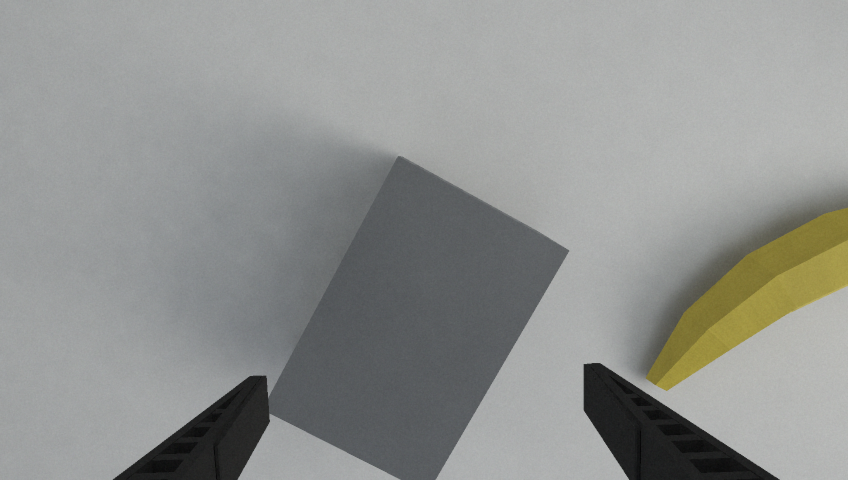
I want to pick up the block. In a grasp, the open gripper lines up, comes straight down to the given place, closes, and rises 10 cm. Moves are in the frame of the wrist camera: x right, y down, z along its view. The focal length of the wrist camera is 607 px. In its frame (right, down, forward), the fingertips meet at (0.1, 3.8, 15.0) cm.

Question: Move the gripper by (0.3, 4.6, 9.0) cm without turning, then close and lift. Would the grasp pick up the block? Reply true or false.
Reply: false

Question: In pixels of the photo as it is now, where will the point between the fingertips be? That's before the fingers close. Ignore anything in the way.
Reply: (433, 452)
